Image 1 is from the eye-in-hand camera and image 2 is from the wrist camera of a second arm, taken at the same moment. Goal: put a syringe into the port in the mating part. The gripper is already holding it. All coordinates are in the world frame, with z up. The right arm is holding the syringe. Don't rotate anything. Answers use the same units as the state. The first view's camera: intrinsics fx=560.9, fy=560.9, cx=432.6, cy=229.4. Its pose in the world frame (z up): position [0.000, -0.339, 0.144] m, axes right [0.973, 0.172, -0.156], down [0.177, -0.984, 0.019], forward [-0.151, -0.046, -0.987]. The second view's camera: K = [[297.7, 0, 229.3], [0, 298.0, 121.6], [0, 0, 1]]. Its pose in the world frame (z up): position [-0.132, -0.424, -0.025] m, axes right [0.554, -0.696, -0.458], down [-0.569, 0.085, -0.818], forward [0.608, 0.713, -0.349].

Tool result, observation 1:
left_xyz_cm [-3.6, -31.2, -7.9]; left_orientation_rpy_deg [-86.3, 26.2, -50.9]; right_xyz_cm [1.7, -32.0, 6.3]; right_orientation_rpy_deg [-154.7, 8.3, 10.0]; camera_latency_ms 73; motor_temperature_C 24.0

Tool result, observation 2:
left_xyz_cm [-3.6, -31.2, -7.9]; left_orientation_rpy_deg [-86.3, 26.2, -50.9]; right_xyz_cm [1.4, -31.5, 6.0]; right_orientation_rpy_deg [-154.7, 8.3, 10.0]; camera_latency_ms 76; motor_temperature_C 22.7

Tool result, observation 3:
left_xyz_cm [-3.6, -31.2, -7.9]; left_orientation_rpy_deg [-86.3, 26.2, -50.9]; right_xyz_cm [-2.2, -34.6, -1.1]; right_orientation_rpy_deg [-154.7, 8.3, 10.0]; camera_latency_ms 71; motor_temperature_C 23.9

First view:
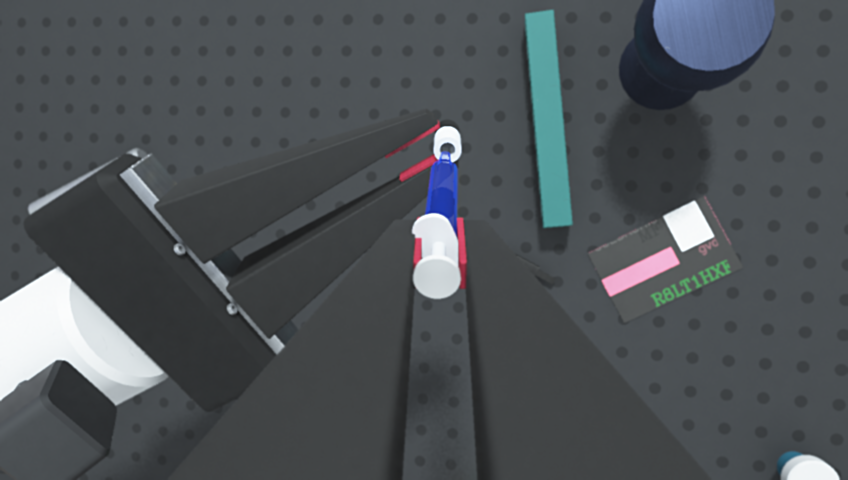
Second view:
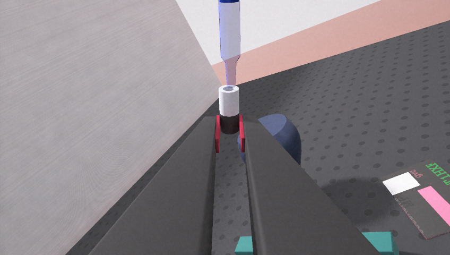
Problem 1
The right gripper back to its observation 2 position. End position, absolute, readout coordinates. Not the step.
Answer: [1.4, -31.5, 6.0]
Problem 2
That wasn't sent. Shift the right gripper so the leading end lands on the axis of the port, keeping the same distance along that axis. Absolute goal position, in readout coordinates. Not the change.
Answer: [-2.1, -34.4, -1.0]
